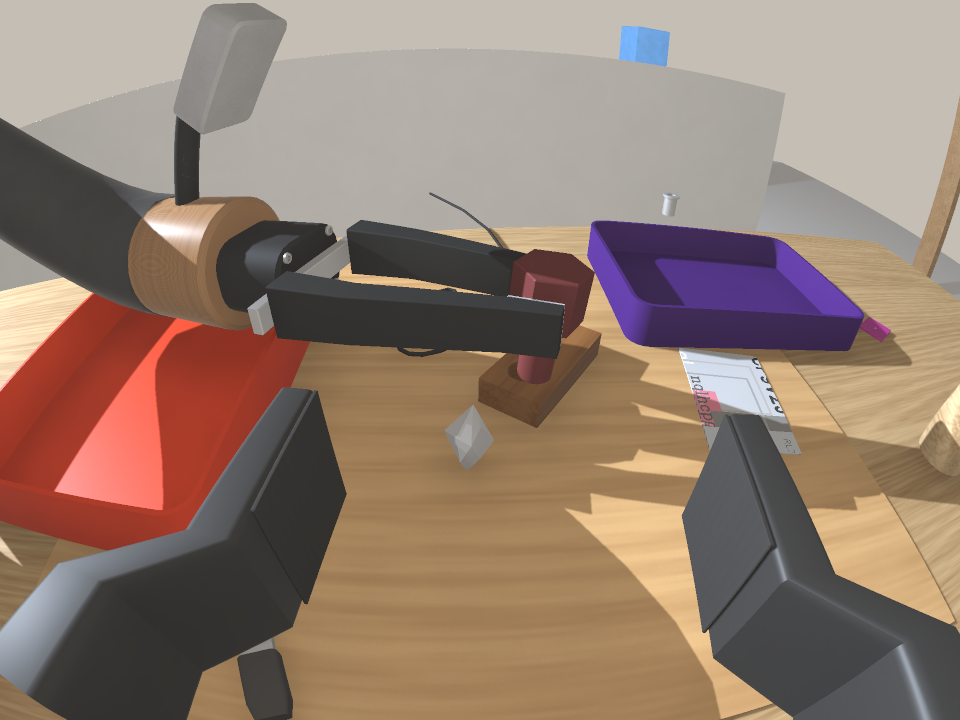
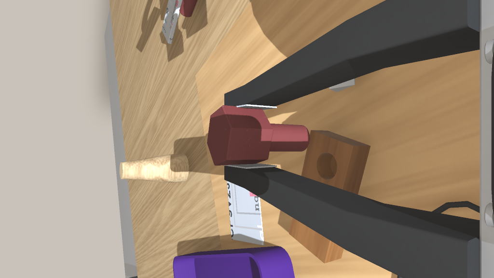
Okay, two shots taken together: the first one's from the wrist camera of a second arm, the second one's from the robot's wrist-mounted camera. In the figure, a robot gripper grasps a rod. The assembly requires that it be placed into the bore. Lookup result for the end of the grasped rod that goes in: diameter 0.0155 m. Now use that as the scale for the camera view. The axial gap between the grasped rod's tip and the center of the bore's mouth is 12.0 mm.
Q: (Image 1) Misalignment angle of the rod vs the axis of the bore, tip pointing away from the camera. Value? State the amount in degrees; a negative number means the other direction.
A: 2
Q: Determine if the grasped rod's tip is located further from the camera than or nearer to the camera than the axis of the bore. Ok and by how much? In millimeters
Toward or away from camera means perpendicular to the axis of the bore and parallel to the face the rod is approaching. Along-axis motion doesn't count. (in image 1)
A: Nearer, 17 mm
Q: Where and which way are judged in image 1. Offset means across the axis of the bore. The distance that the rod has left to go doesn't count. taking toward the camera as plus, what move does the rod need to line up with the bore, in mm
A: -17 mm
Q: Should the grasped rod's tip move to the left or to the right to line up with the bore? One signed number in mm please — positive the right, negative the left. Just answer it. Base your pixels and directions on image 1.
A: -5
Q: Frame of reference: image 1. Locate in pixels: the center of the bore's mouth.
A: [523, 371]
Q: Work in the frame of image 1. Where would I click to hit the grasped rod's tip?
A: [533, 374]
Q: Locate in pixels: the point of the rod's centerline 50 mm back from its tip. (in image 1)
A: [553, 275]
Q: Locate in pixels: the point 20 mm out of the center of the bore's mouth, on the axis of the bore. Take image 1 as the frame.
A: [526, 336]
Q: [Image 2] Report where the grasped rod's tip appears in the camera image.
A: [302, 138]
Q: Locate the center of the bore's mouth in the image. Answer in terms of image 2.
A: [326, 166]
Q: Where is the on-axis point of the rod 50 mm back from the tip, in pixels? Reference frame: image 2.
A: [224, 136]
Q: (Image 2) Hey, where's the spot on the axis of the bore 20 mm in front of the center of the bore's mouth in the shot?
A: [301, 167]
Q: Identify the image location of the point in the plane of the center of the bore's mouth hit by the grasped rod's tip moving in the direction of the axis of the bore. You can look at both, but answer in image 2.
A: [317, 138]
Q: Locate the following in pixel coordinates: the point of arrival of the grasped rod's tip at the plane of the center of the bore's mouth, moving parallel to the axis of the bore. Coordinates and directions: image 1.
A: [531, 394]
